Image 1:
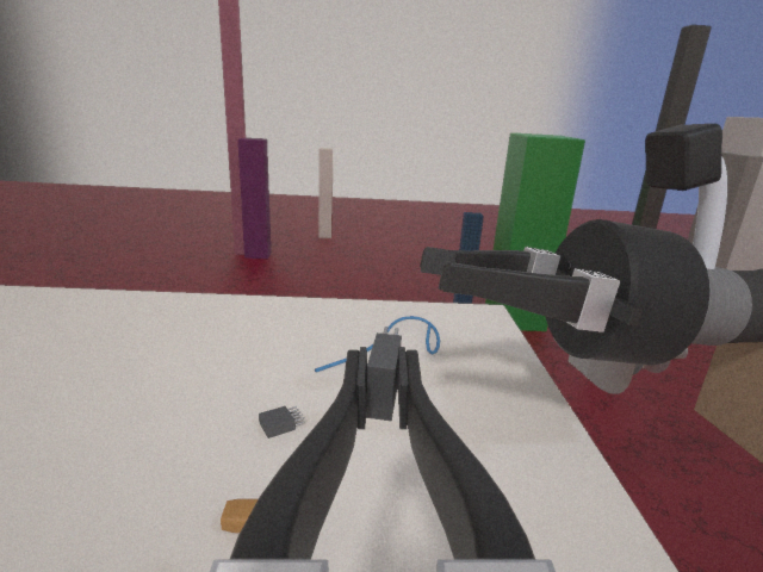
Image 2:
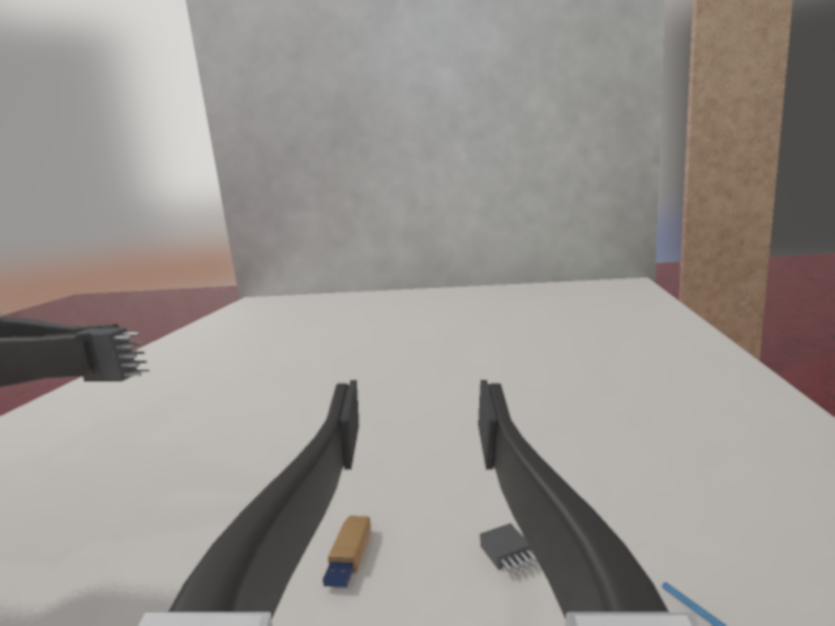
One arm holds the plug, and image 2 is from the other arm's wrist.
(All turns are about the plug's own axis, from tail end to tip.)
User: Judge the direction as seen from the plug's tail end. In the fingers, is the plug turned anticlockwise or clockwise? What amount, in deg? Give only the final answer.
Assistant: 3° clockwise
